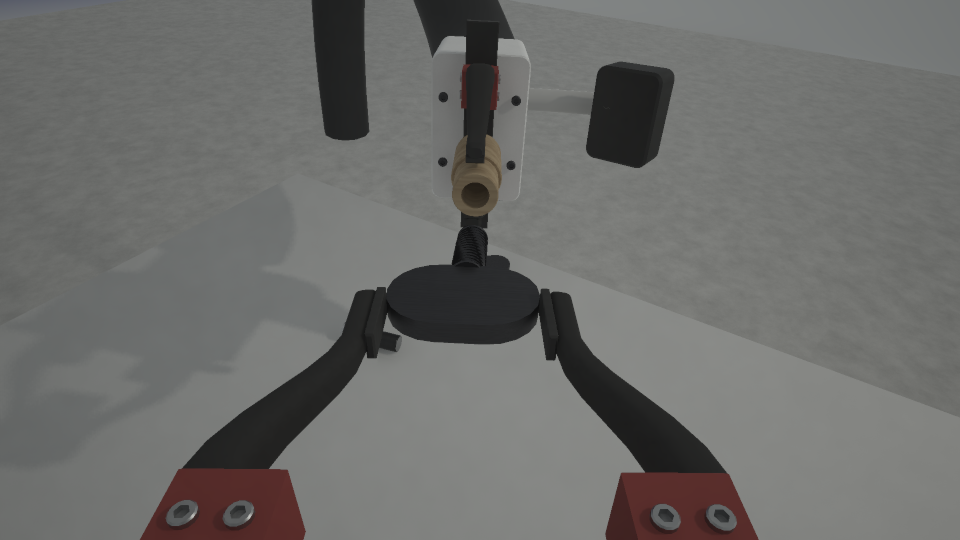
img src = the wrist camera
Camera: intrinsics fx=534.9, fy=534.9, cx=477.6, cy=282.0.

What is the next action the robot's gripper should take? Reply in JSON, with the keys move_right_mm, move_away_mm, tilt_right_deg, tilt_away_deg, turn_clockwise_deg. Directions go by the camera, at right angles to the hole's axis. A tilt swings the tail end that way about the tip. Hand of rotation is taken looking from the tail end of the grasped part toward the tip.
{"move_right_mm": -0.2, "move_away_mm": 5.2, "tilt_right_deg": 2, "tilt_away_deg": 1, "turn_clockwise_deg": 0}
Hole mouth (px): [475, 195]
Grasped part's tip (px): [472, 238]
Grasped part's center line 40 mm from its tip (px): [461, 310]
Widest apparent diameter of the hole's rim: 28 px
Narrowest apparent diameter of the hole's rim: 26 px
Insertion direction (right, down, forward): [0.02, -0.55, 0.84]
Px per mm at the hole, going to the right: 2.6
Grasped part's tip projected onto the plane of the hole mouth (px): [476, 183]
